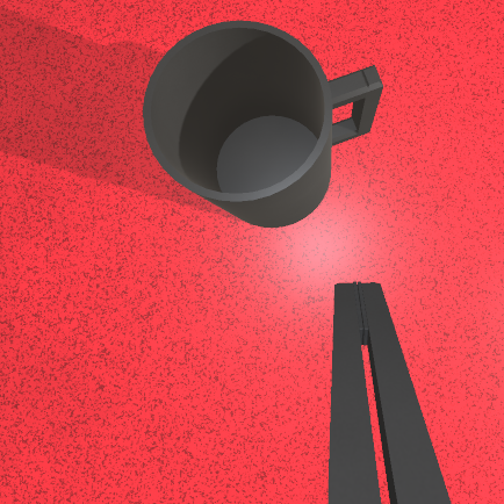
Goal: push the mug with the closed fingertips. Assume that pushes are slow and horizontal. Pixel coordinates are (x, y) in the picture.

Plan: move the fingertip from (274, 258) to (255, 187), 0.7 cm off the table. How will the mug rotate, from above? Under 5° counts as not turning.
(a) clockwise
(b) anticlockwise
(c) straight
a
